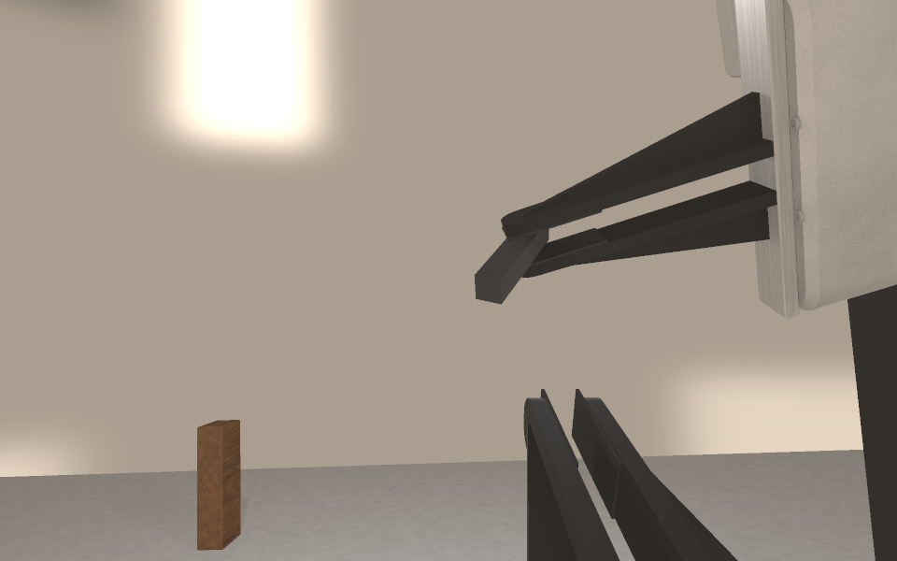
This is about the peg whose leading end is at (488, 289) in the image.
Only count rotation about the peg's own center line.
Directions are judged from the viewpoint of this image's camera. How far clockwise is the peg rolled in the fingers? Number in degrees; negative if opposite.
15
